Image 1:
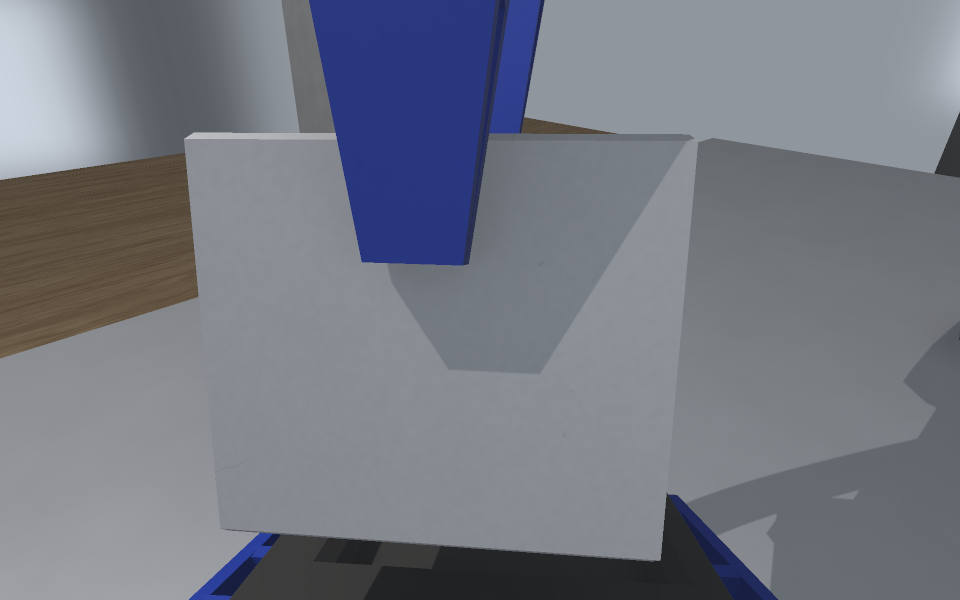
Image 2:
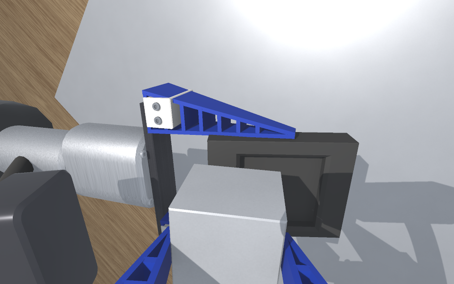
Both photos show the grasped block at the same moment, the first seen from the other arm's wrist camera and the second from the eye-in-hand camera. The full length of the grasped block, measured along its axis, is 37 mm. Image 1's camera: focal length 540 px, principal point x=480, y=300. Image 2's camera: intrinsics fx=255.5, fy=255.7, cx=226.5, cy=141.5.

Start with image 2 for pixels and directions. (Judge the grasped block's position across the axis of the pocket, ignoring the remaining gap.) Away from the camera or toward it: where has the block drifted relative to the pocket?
Toward it
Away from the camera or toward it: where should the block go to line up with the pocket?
Away from it
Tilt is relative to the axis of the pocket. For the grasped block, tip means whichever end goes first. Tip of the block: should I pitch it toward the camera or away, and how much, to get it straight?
Toward, 2°
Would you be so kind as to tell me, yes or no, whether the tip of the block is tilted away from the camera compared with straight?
Yes
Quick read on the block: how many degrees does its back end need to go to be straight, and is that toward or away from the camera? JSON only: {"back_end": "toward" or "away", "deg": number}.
{"back_end": "away", "deg": 2}
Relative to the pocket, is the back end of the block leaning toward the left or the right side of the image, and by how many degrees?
Toward the left side, 6 degrees
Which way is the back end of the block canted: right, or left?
It's canted left.
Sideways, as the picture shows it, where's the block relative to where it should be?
Too far left
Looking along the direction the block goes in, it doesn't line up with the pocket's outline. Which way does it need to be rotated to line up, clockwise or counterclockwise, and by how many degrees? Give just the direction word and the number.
counterclockwise 2
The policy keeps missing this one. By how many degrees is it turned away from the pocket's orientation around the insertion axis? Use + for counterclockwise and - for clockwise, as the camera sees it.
-2°
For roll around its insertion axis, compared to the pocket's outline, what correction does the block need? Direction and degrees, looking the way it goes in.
Counterclockwise 2°
